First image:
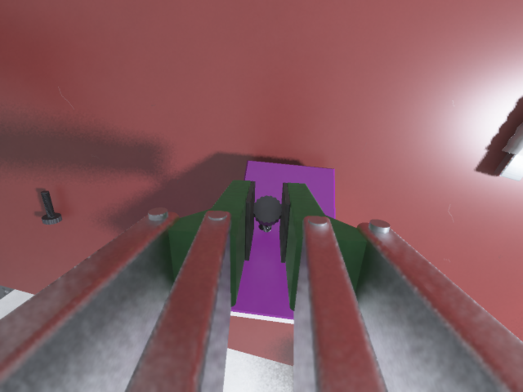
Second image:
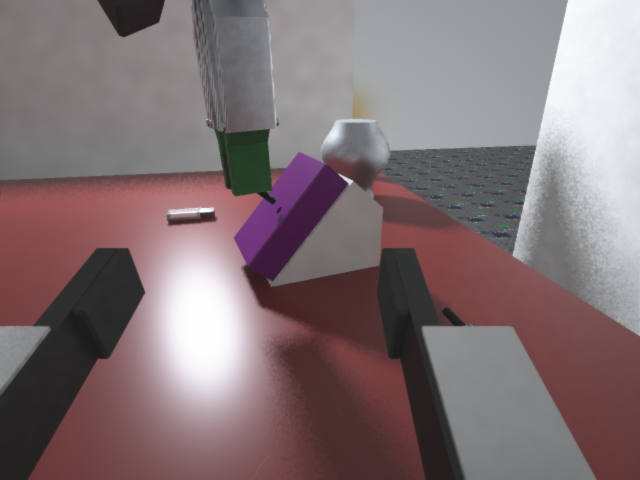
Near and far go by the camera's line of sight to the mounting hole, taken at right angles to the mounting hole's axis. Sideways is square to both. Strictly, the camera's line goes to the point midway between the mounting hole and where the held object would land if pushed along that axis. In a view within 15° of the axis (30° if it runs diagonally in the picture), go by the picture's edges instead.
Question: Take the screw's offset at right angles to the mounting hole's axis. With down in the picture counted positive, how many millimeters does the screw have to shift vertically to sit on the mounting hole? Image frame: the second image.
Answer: 2.7 mm

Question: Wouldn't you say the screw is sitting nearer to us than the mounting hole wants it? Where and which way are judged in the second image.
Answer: No
